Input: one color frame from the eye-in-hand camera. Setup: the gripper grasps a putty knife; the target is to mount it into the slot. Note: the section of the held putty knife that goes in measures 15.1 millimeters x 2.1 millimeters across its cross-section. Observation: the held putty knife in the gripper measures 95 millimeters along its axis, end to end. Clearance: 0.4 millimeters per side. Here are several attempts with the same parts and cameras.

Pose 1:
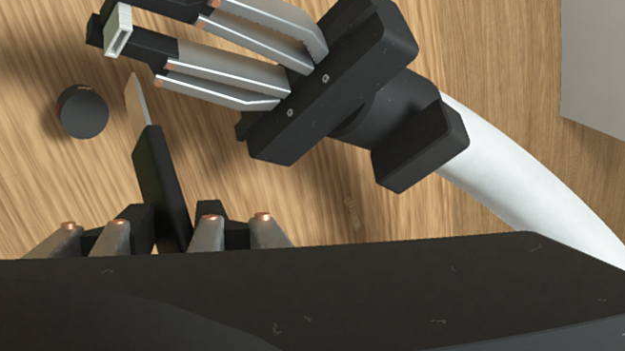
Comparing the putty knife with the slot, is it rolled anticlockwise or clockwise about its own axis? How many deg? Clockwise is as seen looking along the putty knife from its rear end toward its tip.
Anticlockwise, 8°
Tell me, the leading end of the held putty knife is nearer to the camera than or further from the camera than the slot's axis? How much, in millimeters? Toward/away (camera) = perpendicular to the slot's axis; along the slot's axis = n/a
Nearer, 2.3 mm
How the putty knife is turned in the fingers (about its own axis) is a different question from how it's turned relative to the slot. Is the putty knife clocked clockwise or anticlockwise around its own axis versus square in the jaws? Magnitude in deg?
Clockwise, 25°
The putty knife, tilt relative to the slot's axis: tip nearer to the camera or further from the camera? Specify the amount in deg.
Nearer, 4°
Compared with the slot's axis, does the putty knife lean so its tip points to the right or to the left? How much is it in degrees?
Left, 8°
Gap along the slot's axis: 27.5 mm

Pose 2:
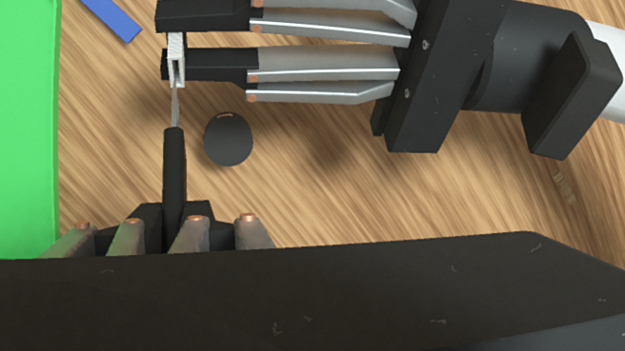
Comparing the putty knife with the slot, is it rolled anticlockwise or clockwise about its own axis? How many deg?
0°
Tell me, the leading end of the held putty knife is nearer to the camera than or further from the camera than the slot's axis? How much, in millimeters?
0.0 mm
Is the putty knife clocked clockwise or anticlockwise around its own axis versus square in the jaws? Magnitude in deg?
0°
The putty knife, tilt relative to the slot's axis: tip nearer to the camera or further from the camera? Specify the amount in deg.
0°
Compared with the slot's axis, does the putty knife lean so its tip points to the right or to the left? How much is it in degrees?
0°
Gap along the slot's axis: 11.6 mm

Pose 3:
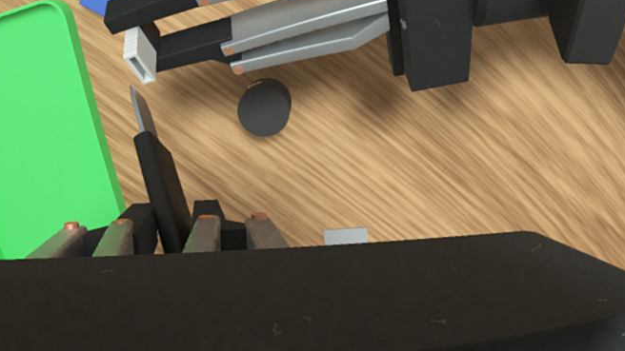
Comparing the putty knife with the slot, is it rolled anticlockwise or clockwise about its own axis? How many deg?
Anticlockwise, 2°
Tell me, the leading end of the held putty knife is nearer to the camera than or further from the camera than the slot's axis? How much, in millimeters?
Further, 5.7 mm
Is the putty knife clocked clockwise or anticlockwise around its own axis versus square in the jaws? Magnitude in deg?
Anticlockwise, 22°
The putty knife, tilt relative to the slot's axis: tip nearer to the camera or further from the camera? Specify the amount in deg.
Further, 3°
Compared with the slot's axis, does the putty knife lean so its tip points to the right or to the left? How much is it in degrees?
Left, 13°
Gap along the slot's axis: 8.8 mm

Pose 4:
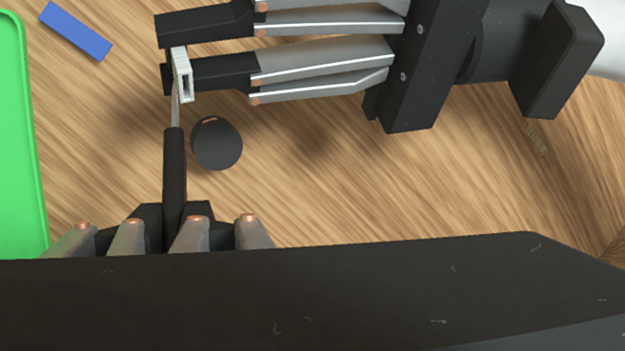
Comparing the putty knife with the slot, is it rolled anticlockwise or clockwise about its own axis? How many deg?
0°
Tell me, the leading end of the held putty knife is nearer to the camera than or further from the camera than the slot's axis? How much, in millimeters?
Nearer, 2.0 mm
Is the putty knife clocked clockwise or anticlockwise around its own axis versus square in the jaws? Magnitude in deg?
0°
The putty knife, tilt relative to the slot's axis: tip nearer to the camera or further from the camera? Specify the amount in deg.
Further, 2°
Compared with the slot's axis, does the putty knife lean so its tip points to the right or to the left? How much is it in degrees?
Right, 11°
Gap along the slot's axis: 1.8 mm

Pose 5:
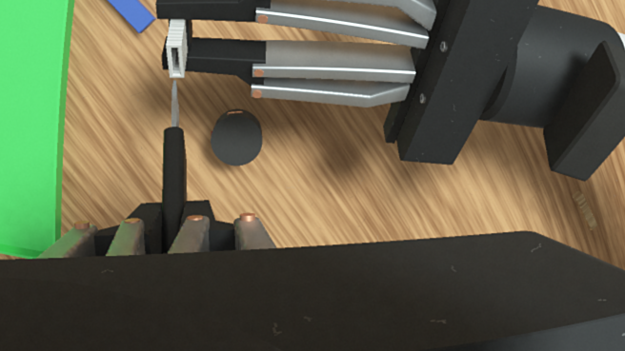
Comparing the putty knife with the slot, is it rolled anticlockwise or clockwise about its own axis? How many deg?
0°
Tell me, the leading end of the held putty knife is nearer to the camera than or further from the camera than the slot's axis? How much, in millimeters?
Further, 12.2 mm
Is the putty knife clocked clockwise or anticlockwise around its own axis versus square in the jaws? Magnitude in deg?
0°
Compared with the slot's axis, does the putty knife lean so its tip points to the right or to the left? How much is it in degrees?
Left, 4°
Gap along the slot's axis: 5.7 mm

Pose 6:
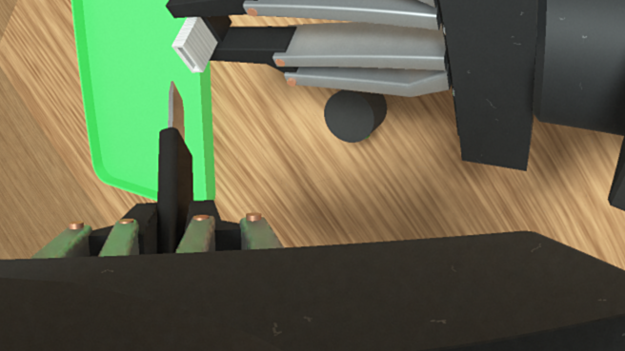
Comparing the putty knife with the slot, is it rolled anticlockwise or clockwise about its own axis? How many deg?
Clockwise, 10°
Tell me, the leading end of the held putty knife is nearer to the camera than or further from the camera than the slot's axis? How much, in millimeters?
Further, 1.8 mm
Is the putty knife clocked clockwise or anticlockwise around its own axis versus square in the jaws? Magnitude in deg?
Anticlockwise, 15°
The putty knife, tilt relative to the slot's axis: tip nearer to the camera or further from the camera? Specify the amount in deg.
Further, 20°
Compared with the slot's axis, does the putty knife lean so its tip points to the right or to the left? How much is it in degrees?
Left, 18°
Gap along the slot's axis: 16.3 mm

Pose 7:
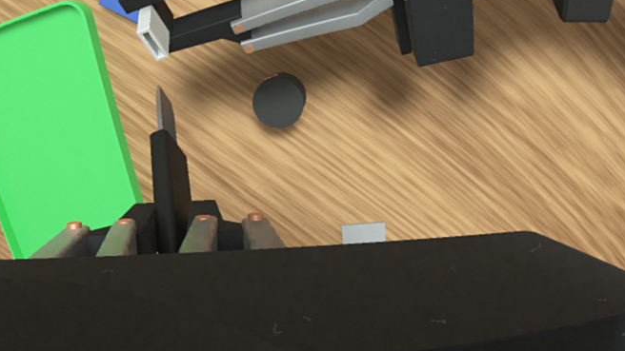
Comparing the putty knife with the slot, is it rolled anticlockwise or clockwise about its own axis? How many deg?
Clockwise, 2°
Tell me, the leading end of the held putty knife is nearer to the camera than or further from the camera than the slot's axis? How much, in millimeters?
Further, 10.1 mm
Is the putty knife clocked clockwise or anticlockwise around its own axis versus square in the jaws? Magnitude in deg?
Anticlockwise, 20°
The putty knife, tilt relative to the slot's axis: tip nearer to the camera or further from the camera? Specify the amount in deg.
Further, 2°
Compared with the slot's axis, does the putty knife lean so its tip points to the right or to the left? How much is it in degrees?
Left, 4°
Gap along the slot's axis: 22.5 mm

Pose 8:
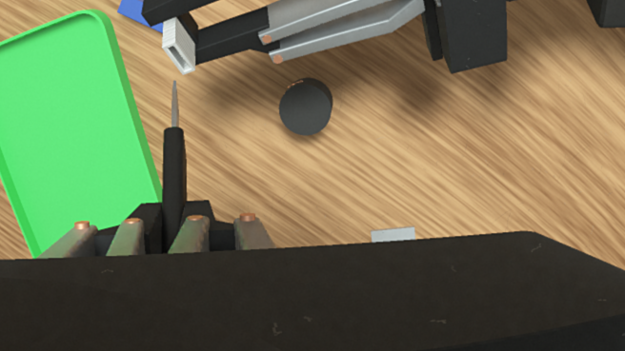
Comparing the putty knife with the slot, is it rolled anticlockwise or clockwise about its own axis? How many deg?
Clockwise, 25°
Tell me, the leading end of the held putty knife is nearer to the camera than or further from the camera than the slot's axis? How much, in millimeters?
Further, 9.1 mm
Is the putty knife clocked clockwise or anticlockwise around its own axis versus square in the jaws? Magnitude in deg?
0°
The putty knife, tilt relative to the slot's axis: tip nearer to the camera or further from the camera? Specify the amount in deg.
0°
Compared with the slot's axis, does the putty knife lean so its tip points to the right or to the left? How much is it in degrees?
0°
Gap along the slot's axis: 11.2 mm
